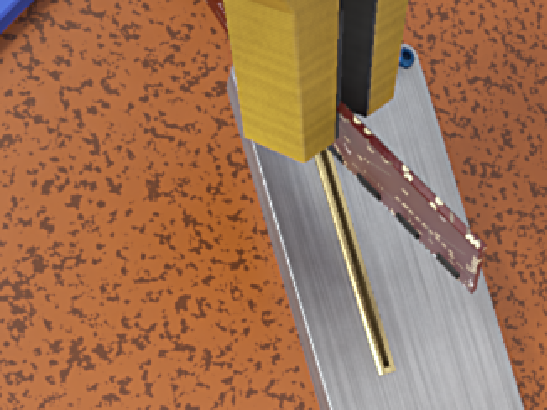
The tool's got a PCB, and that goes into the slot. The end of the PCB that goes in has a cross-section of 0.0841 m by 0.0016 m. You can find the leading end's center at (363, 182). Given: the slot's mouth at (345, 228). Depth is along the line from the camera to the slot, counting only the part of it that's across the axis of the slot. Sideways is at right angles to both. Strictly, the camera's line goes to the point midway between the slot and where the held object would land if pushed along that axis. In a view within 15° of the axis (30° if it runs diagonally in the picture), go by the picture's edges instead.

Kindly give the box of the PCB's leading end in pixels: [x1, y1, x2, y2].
[263, 81, 470, 289]
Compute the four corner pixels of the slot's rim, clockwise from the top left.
(303, 95), (309, 94), (388, 361), (382, 363)
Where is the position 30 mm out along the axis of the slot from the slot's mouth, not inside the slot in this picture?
(388, 183)
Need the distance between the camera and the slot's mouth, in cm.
18.2 cm
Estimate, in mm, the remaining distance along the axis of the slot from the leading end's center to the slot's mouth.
14 mm
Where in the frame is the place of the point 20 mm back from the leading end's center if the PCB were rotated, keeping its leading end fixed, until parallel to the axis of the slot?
(395, 145)
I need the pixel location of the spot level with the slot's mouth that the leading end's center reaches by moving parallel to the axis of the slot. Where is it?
(345, 203)
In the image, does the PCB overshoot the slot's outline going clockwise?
No.
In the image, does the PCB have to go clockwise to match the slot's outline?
Yes.
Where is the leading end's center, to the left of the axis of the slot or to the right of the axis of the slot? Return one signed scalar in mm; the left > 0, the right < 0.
5
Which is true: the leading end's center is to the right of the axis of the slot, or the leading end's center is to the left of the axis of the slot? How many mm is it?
5 mm left
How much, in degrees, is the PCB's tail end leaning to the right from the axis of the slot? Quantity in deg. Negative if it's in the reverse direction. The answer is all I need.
-17
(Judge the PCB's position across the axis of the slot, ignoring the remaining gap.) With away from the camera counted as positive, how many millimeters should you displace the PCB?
-6 mm
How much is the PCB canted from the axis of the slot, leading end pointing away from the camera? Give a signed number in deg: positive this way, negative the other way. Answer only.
27
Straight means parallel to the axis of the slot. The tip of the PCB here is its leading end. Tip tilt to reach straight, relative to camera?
27° toward the camera.
